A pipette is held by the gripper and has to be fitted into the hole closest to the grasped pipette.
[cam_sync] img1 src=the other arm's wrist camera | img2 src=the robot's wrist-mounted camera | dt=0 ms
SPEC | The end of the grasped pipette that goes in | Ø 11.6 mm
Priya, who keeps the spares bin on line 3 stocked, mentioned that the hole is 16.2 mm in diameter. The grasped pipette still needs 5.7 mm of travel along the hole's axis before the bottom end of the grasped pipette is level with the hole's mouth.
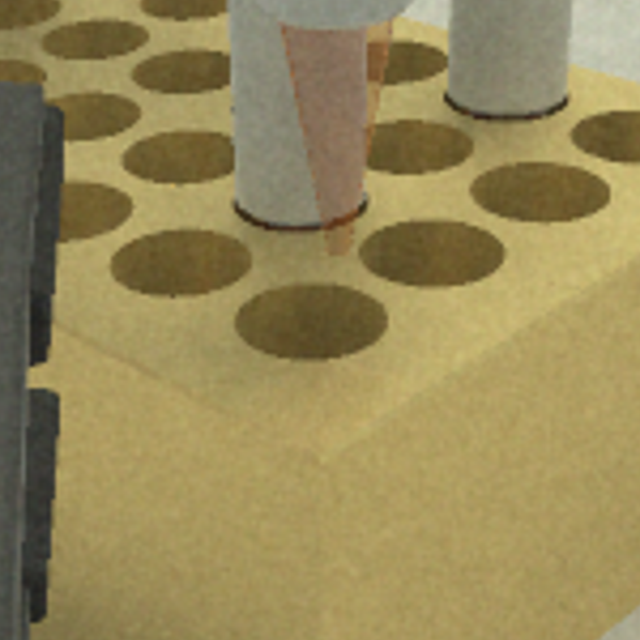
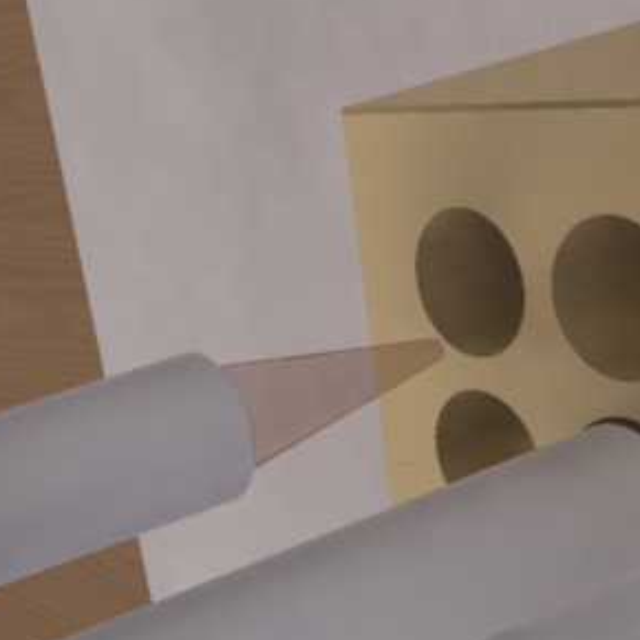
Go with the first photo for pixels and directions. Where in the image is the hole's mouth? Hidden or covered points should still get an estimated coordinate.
(311, 320)
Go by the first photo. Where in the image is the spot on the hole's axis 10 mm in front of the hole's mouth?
(309, 235)
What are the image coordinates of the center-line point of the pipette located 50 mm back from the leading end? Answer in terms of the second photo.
(16, 493)
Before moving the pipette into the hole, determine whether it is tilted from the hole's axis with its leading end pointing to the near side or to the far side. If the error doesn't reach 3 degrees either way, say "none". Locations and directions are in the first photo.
none
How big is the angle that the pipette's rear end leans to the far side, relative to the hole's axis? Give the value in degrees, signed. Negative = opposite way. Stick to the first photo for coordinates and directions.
-1
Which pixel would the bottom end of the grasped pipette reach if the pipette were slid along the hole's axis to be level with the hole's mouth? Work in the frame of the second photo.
(479, 333)
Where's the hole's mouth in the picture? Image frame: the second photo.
(467, 283)
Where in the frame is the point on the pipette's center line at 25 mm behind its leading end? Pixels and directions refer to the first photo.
(336, 29)
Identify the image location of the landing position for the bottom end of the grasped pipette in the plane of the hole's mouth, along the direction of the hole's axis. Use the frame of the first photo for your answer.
(338, 298)
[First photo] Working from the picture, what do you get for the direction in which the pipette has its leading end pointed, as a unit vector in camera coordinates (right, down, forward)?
[0.07, 0.85, 0.52]
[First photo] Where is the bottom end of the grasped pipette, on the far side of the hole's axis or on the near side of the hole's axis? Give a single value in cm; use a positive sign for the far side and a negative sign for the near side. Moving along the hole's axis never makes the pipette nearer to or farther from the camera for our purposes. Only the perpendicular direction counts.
0.46
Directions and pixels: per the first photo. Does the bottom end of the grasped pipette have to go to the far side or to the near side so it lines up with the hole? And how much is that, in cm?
near side, 0.46 cm
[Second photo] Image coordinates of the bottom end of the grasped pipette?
(436, 349)
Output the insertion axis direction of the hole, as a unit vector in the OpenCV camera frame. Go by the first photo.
[0.07, 0.86, 0.51]
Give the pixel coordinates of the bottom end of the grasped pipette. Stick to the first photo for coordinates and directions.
(338, 251)
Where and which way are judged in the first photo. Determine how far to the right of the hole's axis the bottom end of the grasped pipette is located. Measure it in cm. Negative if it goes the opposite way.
0.30
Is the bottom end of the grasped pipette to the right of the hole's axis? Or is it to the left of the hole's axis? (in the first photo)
right
